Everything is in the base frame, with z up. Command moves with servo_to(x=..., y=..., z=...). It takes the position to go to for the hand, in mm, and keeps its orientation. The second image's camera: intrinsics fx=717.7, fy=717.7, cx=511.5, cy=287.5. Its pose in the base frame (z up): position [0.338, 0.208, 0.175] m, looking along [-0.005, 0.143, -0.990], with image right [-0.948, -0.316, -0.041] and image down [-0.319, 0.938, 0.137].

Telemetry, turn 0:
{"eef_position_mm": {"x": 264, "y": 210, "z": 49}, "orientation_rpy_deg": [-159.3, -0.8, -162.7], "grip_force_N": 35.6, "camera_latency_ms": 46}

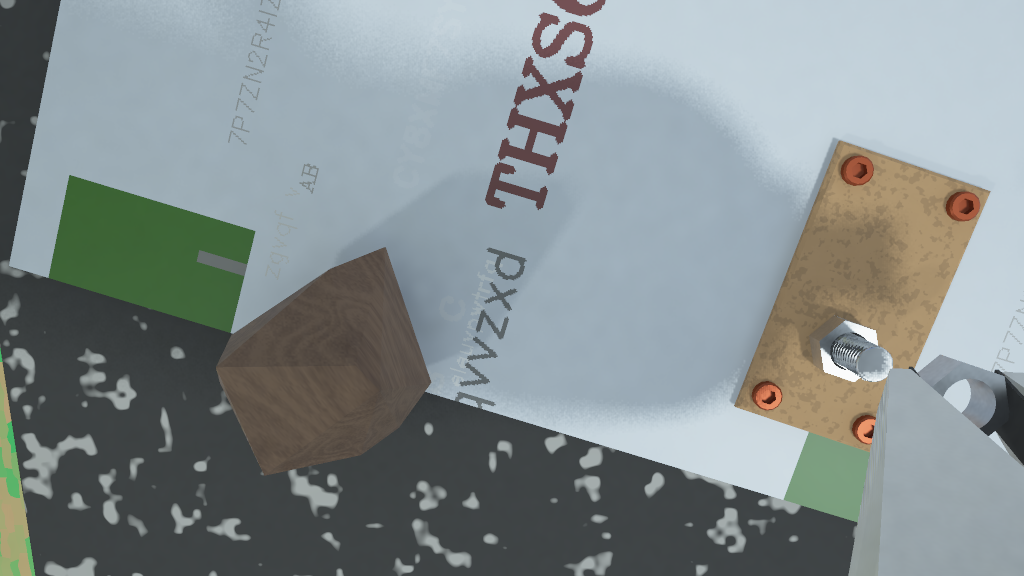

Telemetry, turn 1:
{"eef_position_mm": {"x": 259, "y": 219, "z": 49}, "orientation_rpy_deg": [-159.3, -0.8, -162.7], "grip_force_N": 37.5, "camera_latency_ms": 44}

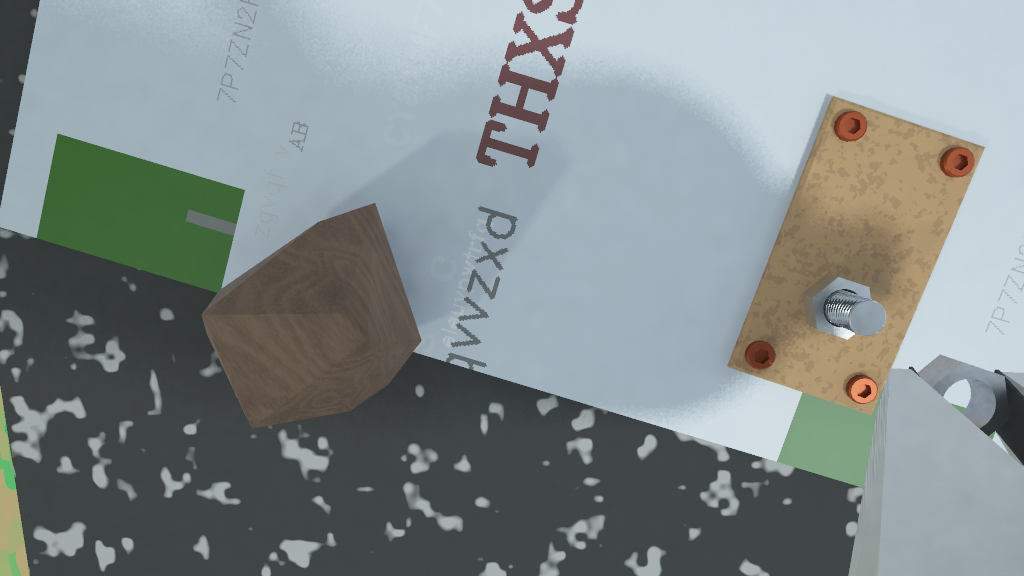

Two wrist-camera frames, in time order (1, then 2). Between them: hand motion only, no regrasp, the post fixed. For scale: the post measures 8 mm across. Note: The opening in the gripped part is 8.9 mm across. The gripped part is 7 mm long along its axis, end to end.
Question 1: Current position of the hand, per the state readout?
{"x": 259, "y": 219, "z": 49}
